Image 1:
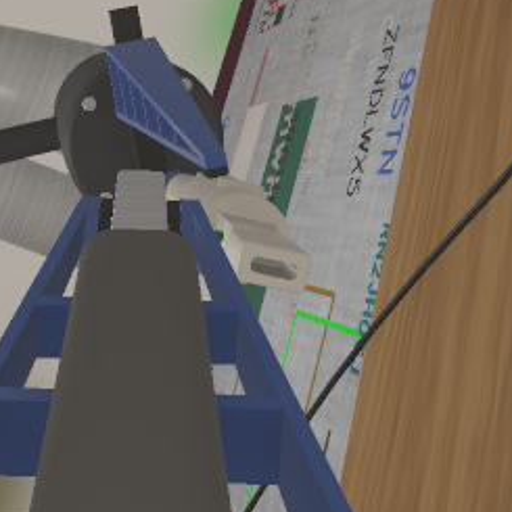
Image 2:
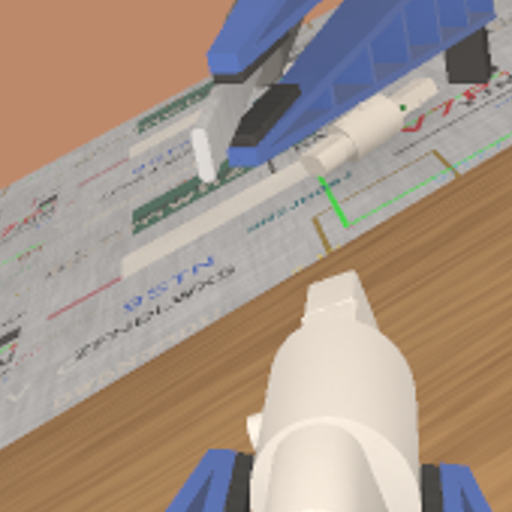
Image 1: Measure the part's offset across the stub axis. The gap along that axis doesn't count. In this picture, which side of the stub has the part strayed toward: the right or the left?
It has strayed toward the right.
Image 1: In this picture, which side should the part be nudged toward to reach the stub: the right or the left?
It should be nudged toward the left.
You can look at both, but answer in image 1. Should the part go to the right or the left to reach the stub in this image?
The left
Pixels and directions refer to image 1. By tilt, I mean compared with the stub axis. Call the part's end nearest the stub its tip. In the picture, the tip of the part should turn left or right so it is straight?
left
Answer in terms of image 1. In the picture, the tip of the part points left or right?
right
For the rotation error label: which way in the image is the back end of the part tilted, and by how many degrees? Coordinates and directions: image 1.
Left, 9.5°
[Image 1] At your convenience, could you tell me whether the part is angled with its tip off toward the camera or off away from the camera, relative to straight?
Toward
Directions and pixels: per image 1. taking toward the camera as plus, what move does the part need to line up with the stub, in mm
+22.5 mm
